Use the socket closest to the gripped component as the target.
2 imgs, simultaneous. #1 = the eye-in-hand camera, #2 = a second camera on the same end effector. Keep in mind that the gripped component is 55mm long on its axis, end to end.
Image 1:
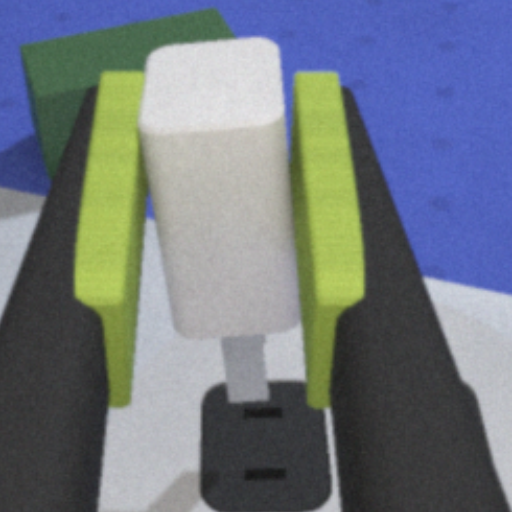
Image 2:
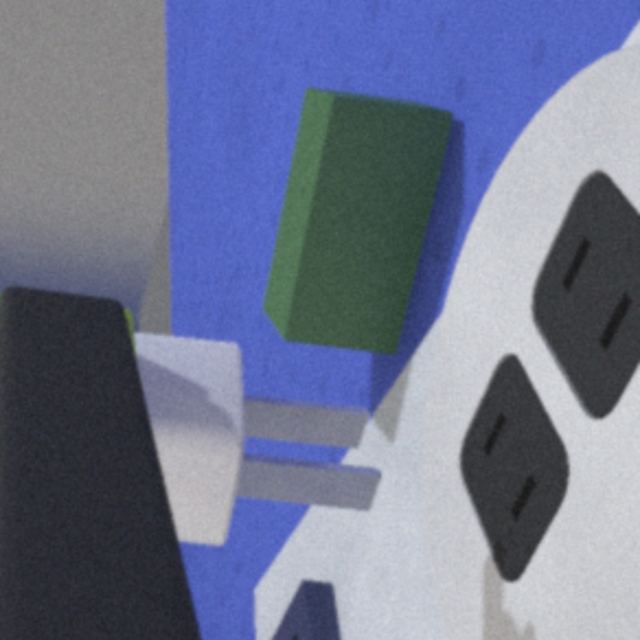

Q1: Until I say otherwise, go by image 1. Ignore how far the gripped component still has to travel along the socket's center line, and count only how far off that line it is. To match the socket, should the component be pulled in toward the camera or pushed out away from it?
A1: Pulled in
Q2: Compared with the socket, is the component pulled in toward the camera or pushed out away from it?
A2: Pushed out
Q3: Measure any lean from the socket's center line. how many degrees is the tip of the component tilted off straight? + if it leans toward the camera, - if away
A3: +4.3°
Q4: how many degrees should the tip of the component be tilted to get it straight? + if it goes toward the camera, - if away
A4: -4.3°
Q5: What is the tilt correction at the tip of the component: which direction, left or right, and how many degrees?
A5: Left, 4.0°
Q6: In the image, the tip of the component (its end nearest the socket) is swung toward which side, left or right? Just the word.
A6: right
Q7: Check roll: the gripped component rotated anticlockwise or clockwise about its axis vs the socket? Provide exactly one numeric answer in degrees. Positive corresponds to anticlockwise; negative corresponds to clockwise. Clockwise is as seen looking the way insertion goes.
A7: 0.0
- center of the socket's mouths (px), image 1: (264, 442)
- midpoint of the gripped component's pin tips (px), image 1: (248, 370)
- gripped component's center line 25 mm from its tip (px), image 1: (233, 251)
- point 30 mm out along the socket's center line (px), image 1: (261, 322)
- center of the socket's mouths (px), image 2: (508, 464)
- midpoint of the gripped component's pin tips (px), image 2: (370, 458)
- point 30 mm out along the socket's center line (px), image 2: (287, 438)
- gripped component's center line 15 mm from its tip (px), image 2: (258, 445)
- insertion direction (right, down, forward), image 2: [0.99, 0.12, 0.04]
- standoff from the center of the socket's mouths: 18 mm
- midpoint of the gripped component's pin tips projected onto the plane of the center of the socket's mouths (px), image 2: (500, 473)
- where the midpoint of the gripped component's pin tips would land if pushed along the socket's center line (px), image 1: (250, 439)
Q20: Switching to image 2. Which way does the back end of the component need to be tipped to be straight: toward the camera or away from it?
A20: The back end needs to be tipped toward the camera.
